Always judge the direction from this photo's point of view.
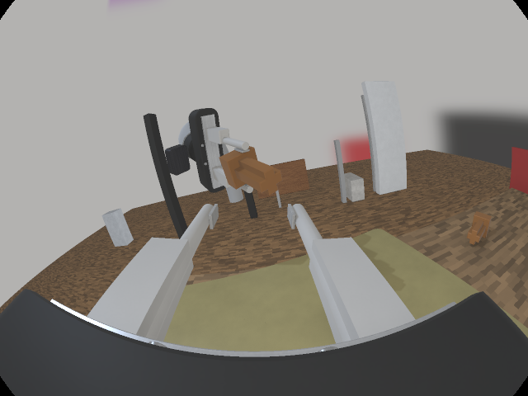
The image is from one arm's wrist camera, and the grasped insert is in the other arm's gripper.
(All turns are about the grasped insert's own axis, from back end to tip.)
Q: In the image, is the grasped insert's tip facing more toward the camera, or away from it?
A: toward
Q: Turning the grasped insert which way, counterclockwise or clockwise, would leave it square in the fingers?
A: clockwise
